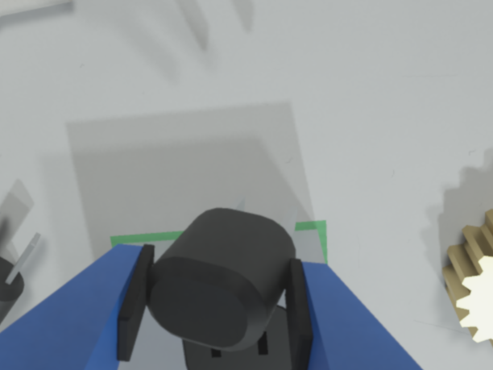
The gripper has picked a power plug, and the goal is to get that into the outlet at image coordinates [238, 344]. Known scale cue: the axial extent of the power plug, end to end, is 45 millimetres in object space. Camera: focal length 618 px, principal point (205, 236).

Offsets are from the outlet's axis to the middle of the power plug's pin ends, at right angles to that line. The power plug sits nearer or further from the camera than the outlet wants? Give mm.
Nearer, 39.4 mm.
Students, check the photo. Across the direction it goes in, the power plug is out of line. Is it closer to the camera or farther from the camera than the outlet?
Closer
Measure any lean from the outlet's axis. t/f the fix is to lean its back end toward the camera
true
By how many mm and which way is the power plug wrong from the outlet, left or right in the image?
7.4 mm right
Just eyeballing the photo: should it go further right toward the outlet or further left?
It should go further left.
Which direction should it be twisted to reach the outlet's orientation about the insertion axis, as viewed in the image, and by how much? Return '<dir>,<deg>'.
counterclockwise,11
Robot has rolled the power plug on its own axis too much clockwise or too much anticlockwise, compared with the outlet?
clockwise
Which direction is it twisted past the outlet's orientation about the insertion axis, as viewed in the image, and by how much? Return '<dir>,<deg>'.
clockwise,11
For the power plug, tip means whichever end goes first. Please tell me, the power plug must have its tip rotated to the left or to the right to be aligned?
To the left.
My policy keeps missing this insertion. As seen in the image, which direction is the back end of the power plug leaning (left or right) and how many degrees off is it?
Left, 17 degrees
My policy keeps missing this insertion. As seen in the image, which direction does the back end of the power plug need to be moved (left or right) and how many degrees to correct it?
Right, 17 degrees
